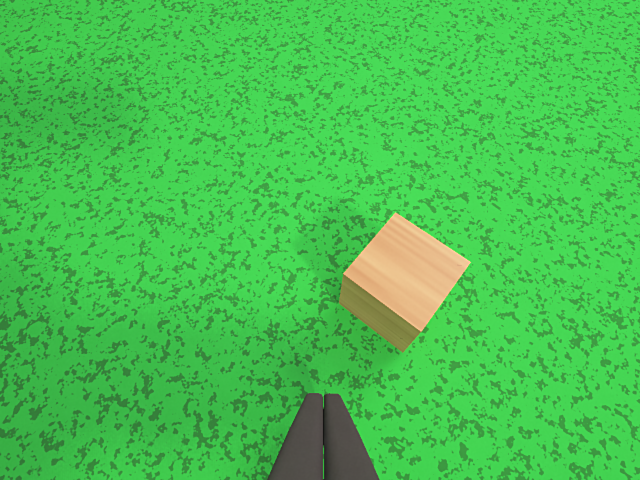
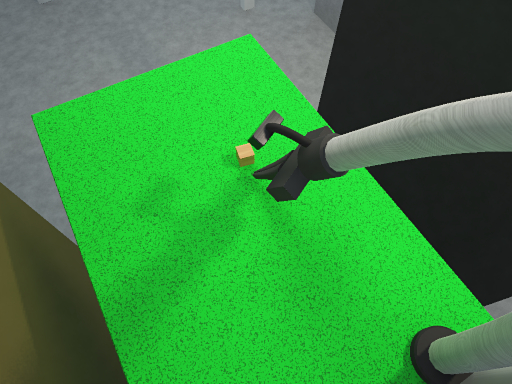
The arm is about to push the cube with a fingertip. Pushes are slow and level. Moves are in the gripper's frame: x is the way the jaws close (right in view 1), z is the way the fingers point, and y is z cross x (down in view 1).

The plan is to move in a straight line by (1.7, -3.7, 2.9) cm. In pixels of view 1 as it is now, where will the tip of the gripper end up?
(371, 272)

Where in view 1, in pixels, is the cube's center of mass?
(399, 284)

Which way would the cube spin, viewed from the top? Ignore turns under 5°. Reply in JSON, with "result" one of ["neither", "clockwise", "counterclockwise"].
{"result": "clockwise"}

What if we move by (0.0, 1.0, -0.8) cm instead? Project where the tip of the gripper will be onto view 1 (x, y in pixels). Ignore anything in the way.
(322, 452)

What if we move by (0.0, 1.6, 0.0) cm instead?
(322, 451)
